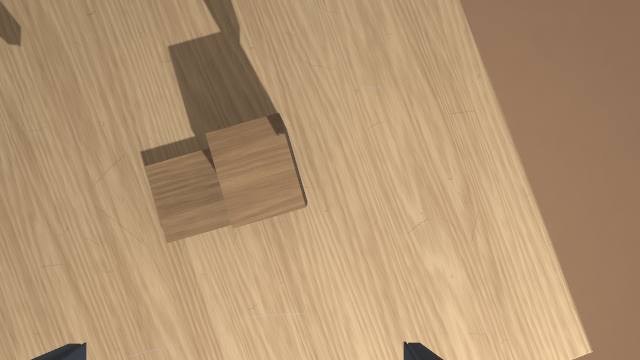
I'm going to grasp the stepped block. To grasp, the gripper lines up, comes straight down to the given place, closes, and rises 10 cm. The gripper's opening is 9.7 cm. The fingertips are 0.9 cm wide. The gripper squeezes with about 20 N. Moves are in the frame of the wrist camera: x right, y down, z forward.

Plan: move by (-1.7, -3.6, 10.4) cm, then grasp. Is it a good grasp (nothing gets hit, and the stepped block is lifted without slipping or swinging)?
Yes
